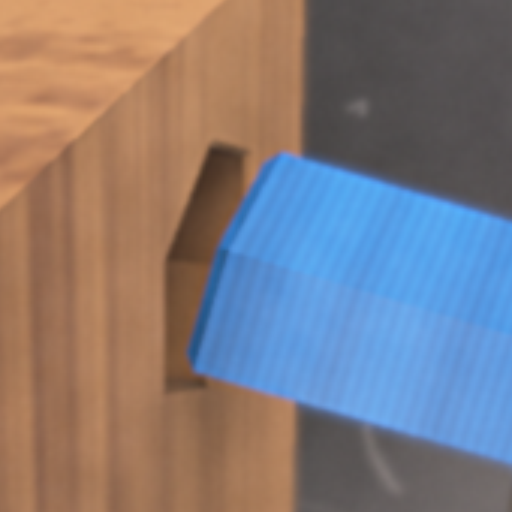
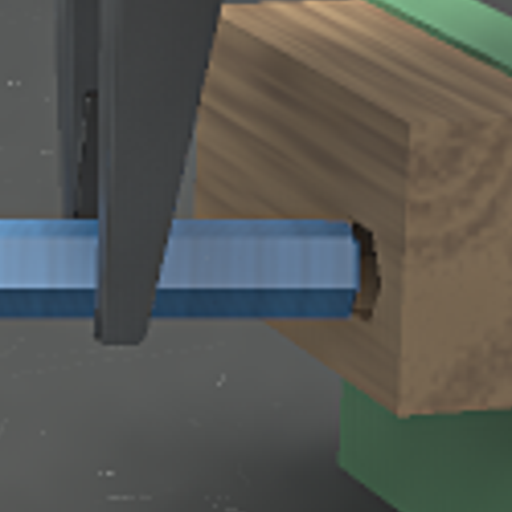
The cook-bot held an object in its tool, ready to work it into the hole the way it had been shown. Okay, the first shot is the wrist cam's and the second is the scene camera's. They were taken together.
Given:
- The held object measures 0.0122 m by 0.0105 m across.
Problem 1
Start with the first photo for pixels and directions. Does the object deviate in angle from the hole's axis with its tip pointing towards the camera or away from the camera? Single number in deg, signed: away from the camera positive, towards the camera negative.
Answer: -6
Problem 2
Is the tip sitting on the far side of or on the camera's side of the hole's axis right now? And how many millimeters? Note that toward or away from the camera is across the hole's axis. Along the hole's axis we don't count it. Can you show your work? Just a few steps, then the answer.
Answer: The first photo: tip at (234, 261), hole at (210, 265)
The second photo: tip at (351, 270), hole at (359, 271)
Let g be the gap along the axis, d the offset away from the first photo's camera, and s the offset downward in the first photo
s ≈ -0.3 mm
In the first photo it looks 1.1 mm out along the axis: 0.96 g + 0.29 d = 1.1
In the second photo it looks -0.3 mm across the axis (down is positive): 0.69 d - 0.72 s = -0.3
Solving: g = 1.4 mm, d = -0.7 mm
Final answer: 0.7 mm to the camera's side
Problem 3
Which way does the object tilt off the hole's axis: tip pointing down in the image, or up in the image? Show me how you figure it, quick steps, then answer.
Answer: Tip at (234, 261)
10 mm back along its center line: (432, 320)
If it were straight, that would be at (439, 280)
The difference has a component of 40.9 px down in the image
At about 21.18 px/mm, that's 40.9 / 21.18 = 1.9 mm
Its tail end leans asin(1.9 / 10) = 11° that way, so its tip points up in the image
Final answer: Up
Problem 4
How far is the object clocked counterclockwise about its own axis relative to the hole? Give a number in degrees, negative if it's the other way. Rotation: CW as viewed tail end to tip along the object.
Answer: -6
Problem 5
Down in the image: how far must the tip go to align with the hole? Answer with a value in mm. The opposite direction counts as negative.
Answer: +0.3
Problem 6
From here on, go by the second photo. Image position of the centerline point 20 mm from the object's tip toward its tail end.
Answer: (188, 269)
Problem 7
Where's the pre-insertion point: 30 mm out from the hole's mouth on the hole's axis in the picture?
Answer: (127, 287)
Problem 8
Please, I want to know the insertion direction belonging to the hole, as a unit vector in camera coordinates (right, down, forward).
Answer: [0.93, -0.01, 0.37]
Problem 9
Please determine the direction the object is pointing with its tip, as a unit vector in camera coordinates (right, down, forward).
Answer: [0.99, 0.03, 0.16]
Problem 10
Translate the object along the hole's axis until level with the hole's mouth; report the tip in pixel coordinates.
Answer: (361, 269)
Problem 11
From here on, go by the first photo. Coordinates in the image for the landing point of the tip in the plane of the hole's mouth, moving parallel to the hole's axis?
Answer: (207, 259)
